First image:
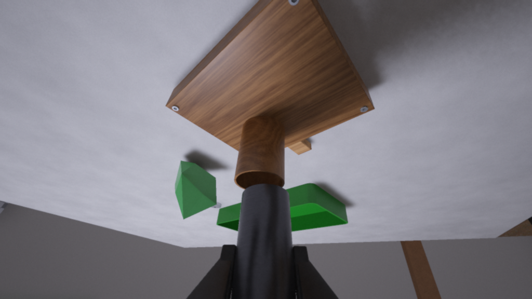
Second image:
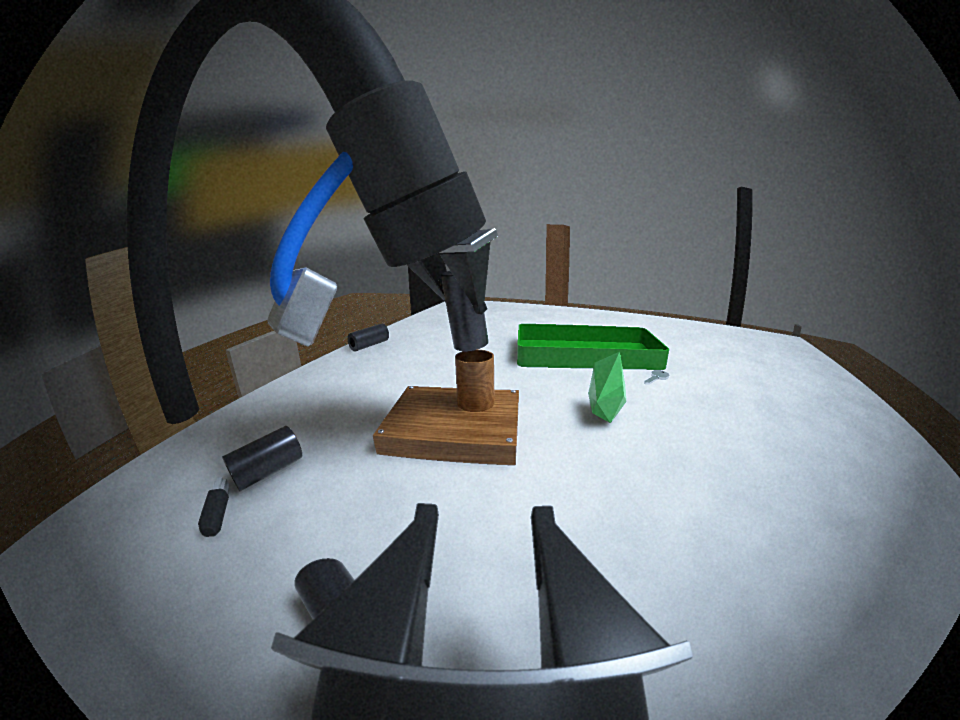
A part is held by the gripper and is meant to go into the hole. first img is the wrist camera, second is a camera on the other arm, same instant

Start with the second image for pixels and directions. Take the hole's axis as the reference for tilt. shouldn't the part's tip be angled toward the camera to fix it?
yes

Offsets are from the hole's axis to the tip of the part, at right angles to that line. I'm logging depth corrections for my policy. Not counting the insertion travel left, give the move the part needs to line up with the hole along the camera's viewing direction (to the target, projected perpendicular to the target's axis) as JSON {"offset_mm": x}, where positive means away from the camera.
{"offset_mm": -4.1}

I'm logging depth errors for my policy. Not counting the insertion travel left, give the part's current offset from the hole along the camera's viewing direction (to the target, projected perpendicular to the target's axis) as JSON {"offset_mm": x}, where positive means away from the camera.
{"offset_mm": 4.1}

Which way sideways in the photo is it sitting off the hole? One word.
left

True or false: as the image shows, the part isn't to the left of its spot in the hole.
False

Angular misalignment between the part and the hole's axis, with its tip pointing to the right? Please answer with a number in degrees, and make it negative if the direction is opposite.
7

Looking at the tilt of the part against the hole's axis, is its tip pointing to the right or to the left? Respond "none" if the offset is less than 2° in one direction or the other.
Right
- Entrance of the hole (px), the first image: (259, 182)
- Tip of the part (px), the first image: (265, 196)
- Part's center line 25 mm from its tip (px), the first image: (264, 236)
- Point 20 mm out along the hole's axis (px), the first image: (256, 212)
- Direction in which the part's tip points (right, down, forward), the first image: [0.02, -0.74, 0.67]
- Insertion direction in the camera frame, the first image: [0.06, -0.82, 0.57]
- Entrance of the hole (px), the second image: (474, 355)
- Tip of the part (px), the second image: (471, 344)
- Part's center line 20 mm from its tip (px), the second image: (467, 322)
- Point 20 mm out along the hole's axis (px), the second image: (473, 333)
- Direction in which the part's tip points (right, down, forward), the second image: [0.13, 0.90, 0.40]
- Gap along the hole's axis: 9.4 mm
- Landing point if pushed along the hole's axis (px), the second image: (471, 354)
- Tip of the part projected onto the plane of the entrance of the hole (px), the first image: (266, 183)

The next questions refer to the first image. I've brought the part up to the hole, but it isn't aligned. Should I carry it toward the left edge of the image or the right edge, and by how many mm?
The left edge, 4.8 mm

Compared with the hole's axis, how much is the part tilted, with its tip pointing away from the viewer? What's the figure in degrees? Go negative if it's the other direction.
7

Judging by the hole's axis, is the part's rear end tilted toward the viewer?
Yes
